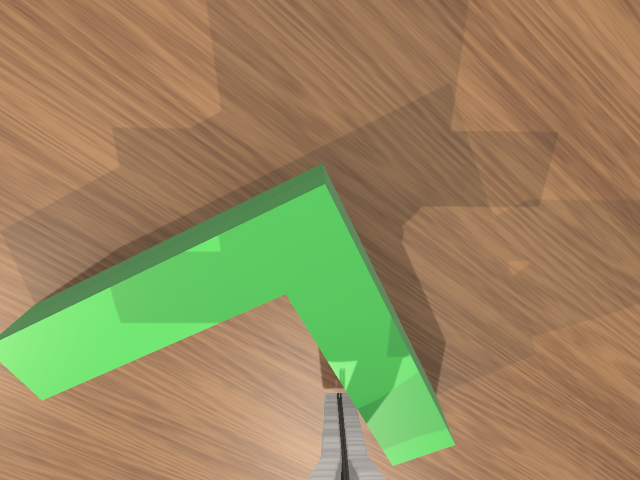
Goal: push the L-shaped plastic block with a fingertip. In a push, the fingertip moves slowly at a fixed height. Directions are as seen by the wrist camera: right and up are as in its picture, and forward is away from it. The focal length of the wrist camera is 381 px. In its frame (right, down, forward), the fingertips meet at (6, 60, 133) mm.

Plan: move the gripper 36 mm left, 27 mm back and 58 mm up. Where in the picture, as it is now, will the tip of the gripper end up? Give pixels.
(214, 244)

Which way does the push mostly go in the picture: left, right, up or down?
up

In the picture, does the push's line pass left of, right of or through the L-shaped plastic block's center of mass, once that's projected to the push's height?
Through it

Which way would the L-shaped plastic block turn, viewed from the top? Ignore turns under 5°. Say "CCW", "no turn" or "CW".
no turn

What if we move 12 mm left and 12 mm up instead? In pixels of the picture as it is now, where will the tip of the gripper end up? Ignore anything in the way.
(304, 377)

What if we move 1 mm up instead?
(338, 408)

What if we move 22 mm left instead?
(274, 411)
